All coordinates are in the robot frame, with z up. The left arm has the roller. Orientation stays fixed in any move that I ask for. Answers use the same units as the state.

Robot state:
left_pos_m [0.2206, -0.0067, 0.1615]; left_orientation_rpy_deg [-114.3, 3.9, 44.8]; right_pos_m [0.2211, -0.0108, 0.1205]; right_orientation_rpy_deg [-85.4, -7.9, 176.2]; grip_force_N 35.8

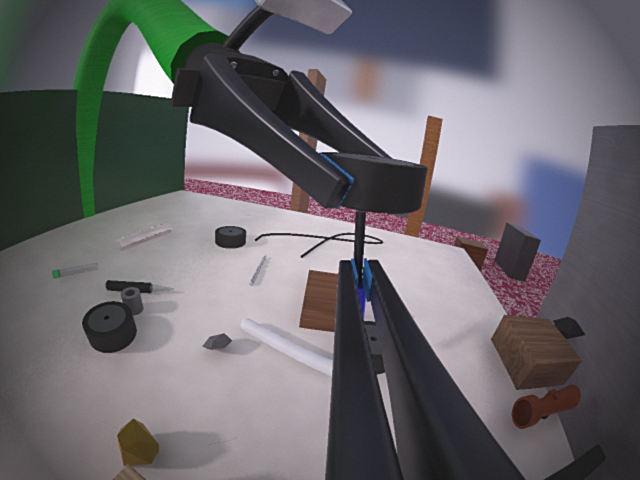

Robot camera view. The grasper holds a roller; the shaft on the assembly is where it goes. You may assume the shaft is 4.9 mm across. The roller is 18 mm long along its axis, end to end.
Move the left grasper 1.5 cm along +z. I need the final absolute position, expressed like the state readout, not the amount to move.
[0.2206, -0.0067, 0.1765]
